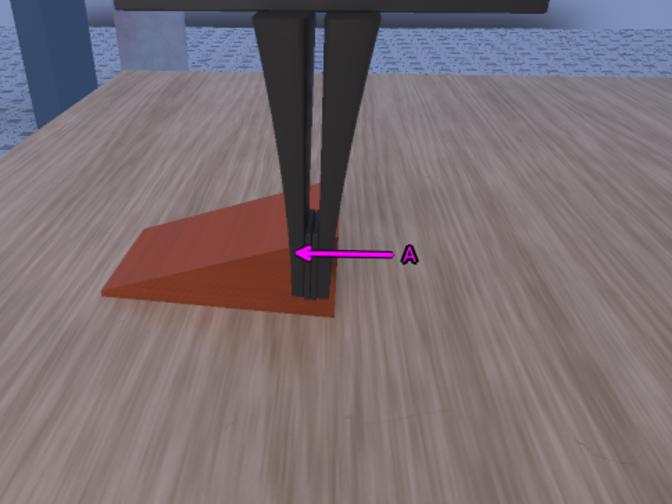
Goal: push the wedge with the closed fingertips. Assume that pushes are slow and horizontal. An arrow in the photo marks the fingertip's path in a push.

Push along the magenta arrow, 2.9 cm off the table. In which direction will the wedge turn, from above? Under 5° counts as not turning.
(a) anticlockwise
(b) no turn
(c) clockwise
c

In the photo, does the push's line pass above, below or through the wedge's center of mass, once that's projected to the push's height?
Below it

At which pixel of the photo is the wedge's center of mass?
(257, 249)

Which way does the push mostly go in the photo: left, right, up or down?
left

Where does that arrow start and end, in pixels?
From (391, 254) to (298, 253)
